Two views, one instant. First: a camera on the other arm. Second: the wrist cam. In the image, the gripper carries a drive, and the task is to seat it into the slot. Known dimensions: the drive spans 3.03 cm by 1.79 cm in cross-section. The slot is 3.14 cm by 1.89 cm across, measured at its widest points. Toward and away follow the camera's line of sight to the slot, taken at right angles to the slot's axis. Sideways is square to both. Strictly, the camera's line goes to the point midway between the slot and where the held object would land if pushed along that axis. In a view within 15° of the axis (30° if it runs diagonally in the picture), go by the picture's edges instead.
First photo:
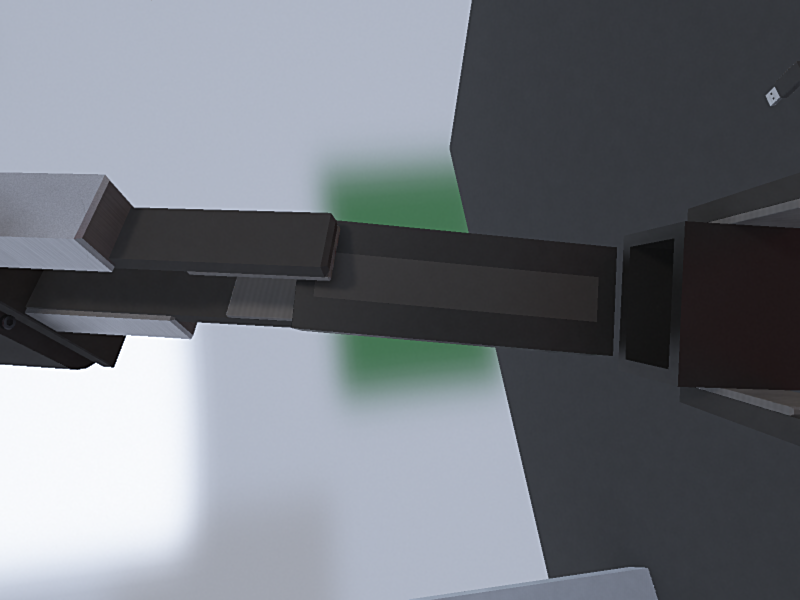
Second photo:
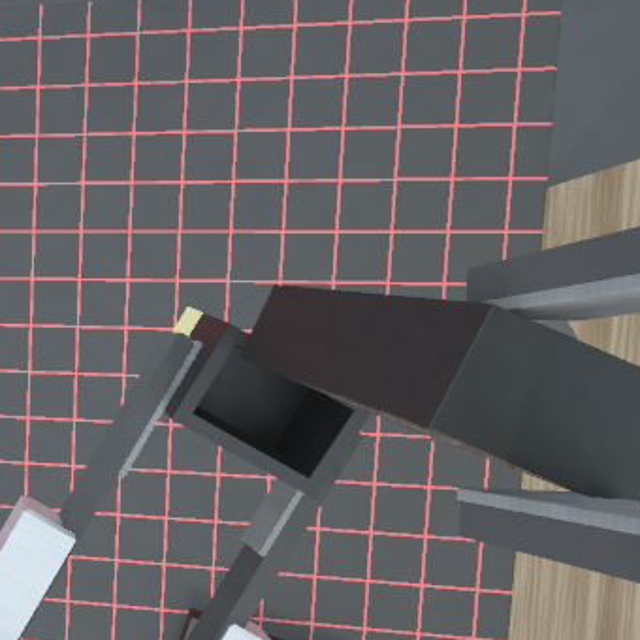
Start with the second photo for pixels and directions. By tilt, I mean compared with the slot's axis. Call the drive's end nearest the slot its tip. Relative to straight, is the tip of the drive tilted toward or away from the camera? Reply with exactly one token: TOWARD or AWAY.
TOWARD
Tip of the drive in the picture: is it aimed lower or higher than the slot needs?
lower
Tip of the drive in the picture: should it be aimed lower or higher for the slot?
higher
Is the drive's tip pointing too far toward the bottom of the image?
Yes
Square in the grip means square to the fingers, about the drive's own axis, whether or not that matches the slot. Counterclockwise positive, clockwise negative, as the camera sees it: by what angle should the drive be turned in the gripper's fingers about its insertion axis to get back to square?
21°
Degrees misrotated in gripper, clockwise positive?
+21°
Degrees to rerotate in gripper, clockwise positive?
-21°
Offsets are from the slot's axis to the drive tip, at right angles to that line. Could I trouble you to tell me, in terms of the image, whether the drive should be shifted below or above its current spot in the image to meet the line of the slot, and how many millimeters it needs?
Below, 17.7 mm
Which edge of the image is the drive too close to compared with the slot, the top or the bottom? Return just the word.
top
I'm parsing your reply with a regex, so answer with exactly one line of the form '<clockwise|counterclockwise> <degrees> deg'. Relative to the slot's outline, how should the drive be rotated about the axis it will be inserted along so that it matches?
clockwise 6 deg
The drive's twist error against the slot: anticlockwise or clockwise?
The twist error is anticlockwise.
